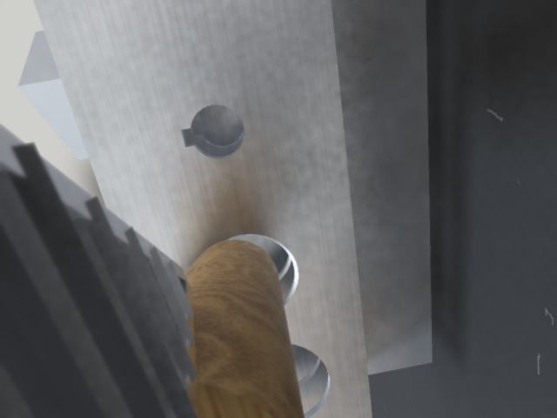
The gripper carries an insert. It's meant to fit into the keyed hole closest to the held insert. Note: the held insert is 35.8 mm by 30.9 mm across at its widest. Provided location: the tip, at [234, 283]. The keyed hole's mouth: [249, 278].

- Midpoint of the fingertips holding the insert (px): [194, 388]
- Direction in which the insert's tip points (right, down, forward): [-0.04, -0.06, 1.00]
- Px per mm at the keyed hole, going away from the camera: 2.4
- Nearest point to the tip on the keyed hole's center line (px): [250, 288]

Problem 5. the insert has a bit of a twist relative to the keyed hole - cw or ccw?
ccw

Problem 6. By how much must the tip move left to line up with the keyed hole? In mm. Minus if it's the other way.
-5.3

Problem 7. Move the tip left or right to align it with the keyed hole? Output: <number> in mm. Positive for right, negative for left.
5.3

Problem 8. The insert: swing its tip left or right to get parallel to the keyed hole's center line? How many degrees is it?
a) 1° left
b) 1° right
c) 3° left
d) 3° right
c

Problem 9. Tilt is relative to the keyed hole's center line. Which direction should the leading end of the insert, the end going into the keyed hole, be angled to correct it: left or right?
left

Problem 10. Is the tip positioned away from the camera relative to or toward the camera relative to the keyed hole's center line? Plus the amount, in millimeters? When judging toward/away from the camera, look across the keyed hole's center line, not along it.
Toward, 2.2 mm

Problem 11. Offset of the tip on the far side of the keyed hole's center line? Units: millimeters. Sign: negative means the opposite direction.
-2.2

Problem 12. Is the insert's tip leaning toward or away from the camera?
It's leaning away from the camera.

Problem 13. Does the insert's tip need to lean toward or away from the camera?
It needs to lean toward the camera.
